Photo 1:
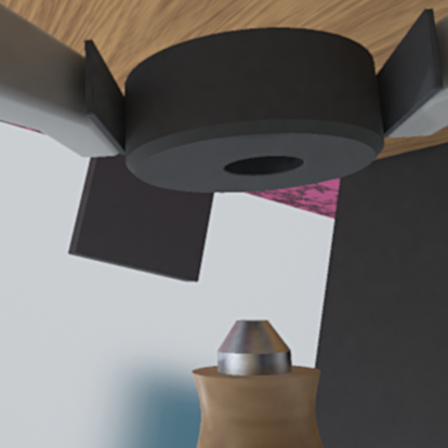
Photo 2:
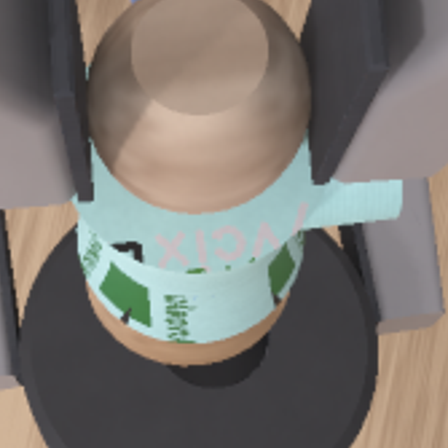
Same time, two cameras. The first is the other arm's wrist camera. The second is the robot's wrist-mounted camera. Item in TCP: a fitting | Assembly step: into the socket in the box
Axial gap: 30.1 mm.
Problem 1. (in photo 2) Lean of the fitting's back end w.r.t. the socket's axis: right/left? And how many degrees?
0°
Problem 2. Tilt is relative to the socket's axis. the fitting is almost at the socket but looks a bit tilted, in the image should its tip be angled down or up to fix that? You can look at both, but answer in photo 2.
its tip should be angled down.
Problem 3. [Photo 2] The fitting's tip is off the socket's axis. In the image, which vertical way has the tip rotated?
Up
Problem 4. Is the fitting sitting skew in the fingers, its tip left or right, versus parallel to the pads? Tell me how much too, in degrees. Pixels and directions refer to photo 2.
0°
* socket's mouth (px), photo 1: [263, 166]
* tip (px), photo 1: [251, 320]
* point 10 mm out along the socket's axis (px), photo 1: [267, 215]
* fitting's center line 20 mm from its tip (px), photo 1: [258, 430]
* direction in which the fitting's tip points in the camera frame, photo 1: [-0.02, -0.98, 0.19]
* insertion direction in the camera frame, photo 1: [-0.03, -0.97, 0.23]
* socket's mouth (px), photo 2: [212, 332]
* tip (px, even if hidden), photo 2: [186, 288]
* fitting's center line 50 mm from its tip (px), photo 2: [193, 154]
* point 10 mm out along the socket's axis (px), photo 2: [214, 313]
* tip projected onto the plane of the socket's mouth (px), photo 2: [183, 346]
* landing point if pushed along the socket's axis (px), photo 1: [241, 169]
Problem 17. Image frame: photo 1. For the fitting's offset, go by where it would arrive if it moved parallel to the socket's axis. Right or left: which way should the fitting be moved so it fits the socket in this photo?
right
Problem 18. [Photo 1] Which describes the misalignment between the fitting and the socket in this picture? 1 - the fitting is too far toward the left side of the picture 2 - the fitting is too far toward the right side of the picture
1
